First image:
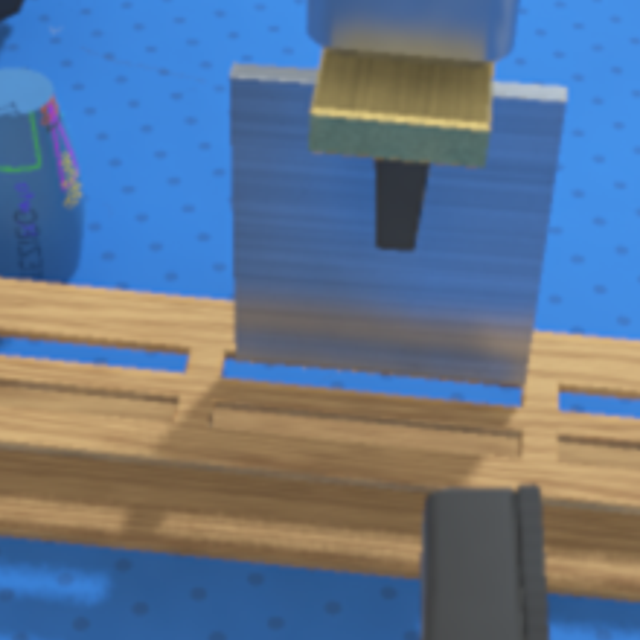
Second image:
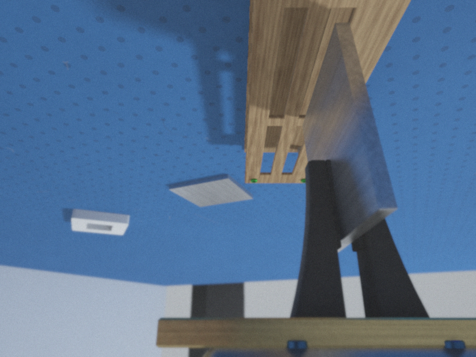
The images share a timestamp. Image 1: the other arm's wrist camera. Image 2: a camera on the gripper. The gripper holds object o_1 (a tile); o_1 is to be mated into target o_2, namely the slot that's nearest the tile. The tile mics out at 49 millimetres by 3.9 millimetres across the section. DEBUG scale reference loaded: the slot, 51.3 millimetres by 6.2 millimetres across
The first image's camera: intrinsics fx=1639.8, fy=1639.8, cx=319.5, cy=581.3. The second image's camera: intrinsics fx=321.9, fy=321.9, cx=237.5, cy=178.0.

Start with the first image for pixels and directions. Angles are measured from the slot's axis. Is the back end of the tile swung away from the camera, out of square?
Yes
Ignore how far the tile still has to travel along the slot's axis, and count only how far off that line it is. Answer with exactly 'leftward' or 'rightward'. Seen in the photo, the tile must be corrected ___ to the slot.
leftward
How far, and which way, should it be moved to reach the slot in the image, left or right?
1 mm left
